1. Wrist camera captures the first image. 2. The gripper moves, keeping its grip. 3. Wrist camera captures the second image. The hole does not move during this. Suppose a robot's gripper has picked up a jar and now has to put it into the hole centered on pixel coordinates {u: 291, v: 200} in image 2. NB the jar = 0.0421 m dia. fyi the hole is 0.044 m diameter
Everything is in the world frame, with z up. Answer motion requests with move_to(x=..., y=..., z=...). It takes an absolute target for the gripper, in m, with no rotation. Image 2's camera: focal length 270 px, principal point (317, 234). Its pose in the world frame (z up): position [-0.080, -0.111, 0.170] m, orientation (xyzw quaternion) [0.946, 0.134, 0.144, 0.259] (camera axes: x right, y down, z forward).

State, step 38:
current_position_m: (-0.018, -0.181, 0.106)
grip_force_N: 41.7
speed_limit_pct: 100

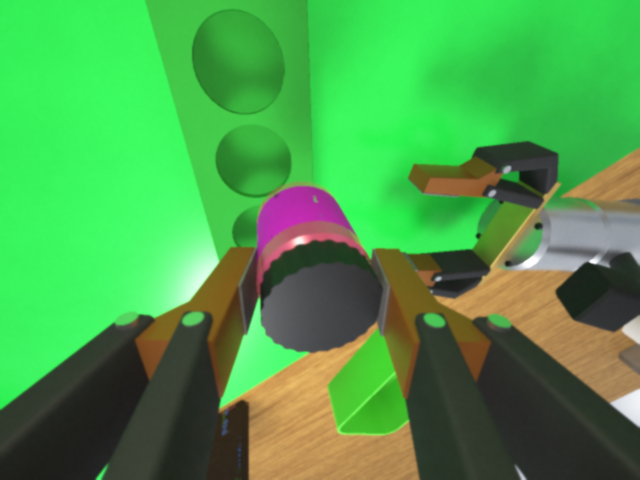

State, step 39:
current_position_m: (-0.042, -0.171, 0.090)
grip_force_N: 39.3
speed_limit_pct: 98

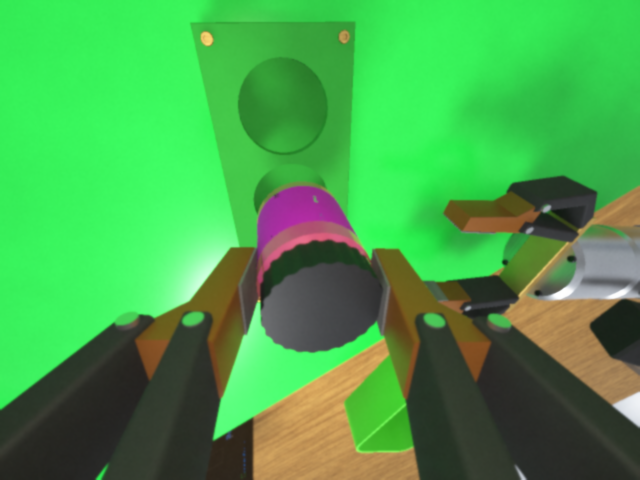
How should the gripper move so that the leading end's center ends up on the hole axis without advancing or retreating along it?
move_to(x=-0.042, y=-0.173, z=0.090)

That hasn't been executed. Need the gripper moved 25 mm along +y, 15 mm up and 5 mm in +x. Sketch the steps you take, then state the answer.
Now at (-0.042, -0.171, 0.090)
Move by (0.005, 0.025, 0.015)
x: -0.042 + 0.005 = -0.037
y: -0.171 + 0.025 = -0.146
z: 0.090 + 0.015 = 0.105
Final answer: move_to(x=-0.037, y=-0.146, z=0.105)

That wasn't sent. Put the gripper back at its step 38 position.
move_to(x=-0.018, y=-0.181, z=0.106)

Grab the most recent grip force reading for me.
39.3 N
